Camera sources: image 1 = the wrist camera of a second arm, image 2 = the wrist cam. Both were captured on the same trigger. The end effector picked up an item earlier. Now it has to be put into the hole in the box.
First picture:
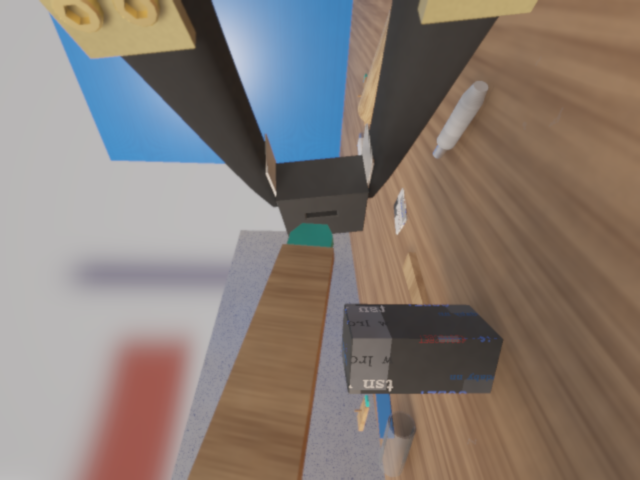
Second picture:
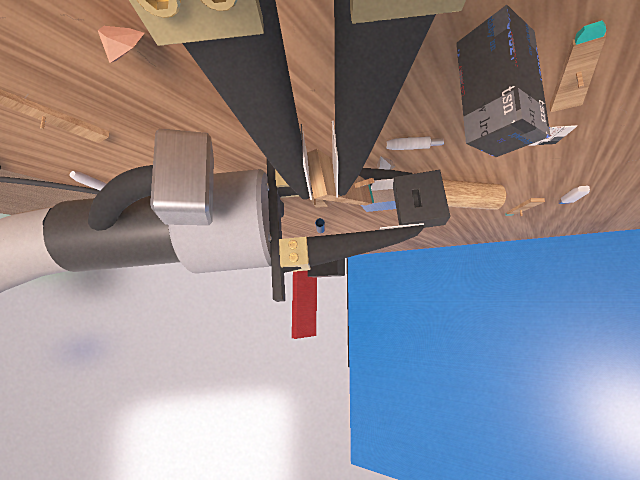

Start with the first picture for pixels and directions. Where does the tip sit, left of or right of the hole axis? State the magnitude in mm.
Left, 2.3 mm

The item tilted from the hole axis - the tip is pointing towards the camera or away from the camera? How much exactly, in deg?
Away, 17 deg

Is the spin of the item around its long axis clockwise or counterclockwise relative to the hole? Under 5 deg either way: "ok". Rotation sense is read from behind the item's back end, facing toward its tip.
ok

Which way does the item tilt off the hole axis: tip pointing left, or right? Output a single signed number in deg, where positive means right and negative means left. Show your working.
Tip at (315, 226)
50 mm back along its center line: (254, 449)
If it were straight, that would be at (332, 453)
The difference has a component of 68.3 px left
At about 5.66 px/mm, that's 68.3 / 5.66 = 12.1 mm
Its back end leans asin(12.1 / 50) = 14° that way, so its tip points right
Final answer: 14

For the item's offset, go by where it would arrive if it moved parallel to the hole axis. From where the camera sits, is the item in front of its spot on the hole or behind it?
in front

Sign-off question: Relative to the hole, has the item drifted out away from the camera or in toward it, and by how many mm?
In toward the camera, 27.9 mm

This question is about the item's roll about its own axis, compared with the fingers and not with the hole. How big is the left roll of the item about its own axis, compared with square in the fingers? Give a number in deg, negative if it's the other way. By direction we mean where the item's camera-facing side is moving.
7

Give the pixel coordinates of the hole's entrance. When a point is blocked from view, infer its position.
(321, 215)

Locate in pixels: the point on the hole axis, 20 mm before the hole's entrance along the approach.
(326, 265)

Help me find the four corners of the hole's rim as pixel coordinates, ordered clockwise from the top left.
(305, 213), (337, 210), (337, 216), (306, 219)

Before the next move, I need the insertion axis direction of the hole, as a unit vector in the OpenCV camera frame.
[-0.07, -0.90, 0.43]

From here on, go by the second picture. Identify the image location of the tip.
(370, 194)

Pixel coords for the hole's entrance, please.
(417, 197)

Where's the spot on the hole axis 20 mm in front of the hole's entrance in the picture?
(421, 183)

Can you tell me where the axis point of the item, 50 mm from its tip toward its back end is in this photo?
(337, 182)

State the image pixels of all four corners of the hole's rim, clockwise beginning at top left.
(412, 189), (418, 188), (422, 206), (415, 207)

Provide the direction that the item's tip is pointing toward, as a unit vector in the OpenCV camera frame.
[0.43, -0.02, 0.90]

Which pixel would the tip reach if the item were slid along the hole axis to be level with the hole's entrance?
(371, 207)

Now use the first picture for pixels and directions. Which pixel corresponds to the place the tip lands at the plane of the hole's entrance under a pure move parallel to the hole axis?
(310, 167)

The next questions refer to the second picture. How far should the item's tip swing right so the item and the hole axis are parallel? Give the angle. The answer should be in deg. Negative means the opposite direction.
-13

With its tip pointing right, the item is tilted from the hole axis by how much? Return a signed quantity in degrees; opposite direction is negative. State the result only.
13
